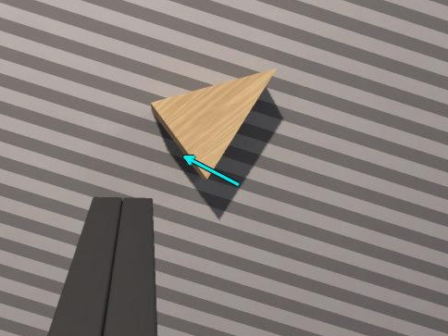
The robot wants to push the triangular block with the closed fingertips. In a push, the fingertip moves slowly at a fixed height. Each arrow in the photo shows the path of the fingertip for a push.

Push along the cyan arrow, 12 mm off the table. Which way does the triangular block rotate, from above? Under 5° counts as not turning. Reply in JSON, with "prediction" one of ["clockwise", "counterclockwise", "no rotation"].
{"prediction": "clockwise"}
